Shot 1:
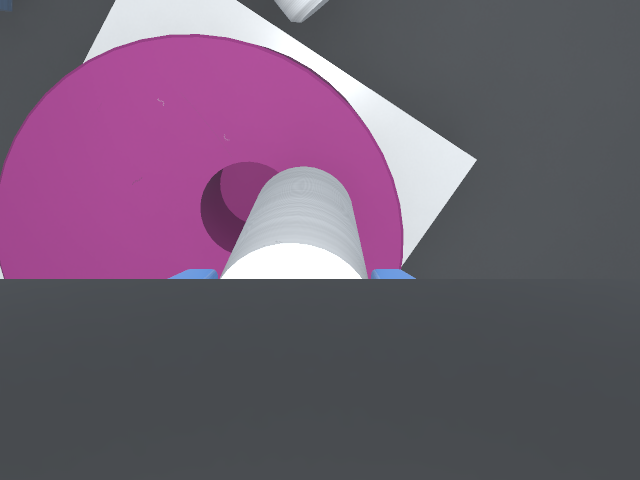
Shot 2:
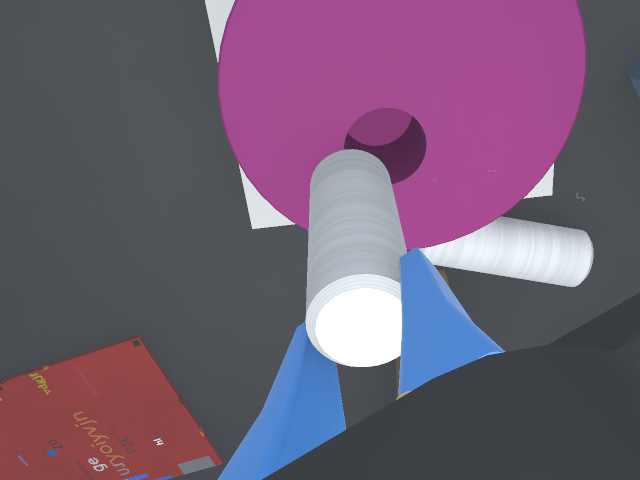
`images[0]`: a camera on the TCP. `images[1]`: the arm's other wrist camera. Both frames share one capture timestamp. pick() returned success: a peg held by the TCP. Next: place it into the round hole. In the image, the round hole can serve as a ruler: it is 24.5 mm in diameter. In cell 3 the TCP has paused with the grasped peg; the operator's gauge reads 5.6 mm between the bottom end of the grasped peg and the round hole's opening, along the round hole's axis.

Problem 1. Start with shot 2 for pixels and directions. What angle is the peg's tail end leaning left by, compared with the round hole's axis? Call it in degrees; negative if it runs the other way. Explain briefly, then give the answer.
Tip at (350, 184)
50 mm back along its center line: (359, 276)
If it were straight, that would be at (359, 276)
The difference has a component of 0.0 px right
At about 4.4 px/mm, that's 0.0 / 4.4 = 0.0 mm
Its tail end leans asin(0.0 / 50) = 0° that way
=> 0
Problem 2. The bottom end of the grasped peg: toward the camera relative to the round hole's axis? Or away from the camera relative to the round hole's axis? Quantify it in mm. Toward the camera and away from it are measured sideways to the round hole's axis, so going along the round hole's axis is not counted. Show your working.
Shot 2: tip at (350, 184), round hole at (385, 147)
Shot 1: tip at (304, 213), round hole at (249, 210)
Let g be the gap along the axis, d the offset away from shot 2's camera, and s the offset to the right in shot 2
s ≈ -11.9 mm
In shot 2 it looks 7.8 mm out along the axis: 0.38 g + 0.92 d + 0.08 s = 7.8
In shot 1 it looks -5.0 mm out along the axis: 0.25 g - 0.97 d - 0.04 s = -5.0
Solving: g = 5.8 mm, d = 7.1 mm
=> 7.1 mm away
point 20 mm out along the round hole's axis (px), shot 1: (239, 230)
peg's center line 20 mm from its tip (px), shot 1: (301, 235)
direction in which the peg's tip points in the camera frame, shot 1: [0.00, -0.27, 0.96]
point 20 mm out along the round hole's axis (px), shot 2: (391, 175)
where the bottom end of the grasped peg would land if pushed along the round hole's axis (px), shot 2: (349, 176)
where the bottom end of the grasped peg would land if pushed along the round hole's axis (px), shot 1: (304, 208)
